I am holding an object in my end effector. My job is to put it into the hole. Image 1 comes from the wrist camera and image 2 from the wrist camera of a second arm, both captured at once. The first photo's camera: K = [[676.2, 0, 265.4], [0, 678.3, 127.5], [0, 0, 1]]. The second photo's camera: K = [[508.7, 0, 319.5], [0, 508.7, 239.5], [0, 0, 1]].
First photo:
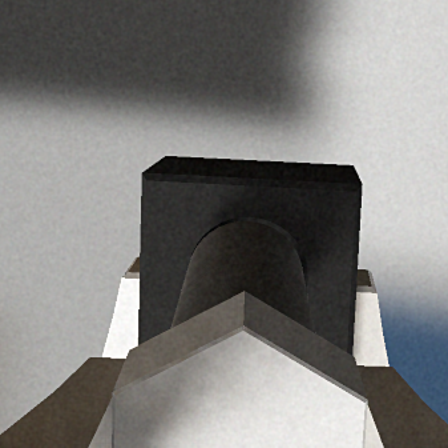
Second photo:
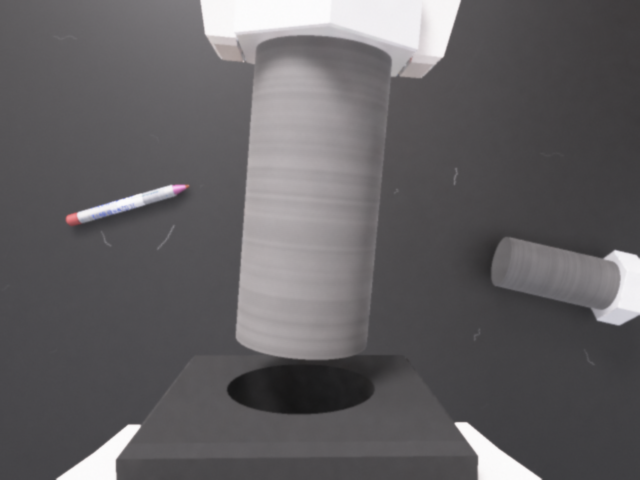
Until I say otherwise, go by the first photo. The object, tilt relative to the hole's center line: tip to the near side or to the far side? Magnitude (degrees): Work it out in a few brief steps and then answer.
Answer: If it were straight, the object would be seen about 19° from end-on
It's seen about 20° from end-on
Its rear end leans 20 - 19 = 1° to the far side, so its tip points to the near side
Final answer: Near side, 1°

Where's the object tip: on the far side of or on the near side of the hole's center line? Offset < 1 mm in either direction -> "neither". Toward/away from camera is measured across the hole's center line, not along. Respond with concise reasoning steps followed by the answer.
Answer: The first photo: tip at x=245, y=277, hole at x=247, y=276
The second photo: tip at x=301, y=338, hole at x=301, y=385
Let g be the gap along the axis, d the offset away from the first photo's camera, and s the offset to the right in the first photo
s ≈ -0.6 mm
In the first photo it looks 0.5 mm out along the axis: 0.32 g + 0.95 d = 0.5
In the second photo it looks 11.1 mm out along the axis: 0.95 g - 0.32 d - 0.07 s = 11.1
Solving: g = 10.6 mm, d = -3.0 mm
Final answer: Near side

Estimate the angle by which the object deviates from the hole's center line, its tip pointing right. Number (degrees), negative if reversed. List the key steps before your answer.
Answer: Tip at x=245, y=277
50 mm back along its center line: x=241, y=365
If it were straight, that would be at x=224, y=356
The difference has a component of 19.0 px right
At about 4.95 px/mm, that's 19.0 / 4.95 = 3.8 mm
Its rear end leans asin(3.8 / 50) = 4° that way, so its tip points left
Final answer: -4
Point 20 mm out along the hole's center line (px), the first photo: x=241, y=300
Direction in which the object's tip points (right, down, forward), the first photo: [-0.02, -0.14, 0.99]
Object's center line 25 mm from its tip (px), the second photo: x=309, y=236
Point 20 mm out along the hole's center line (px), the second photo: x=301, y=302
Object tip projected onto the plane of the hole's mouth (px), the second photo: x=301, y=381
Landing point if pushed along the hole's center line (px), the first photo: x=248, y=265

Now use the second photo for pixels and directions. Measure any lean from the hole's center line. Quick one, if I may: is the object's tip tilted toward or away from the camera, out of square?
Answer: Away

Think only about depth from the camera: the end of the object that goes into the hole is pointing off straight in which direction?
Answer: Away from the camera
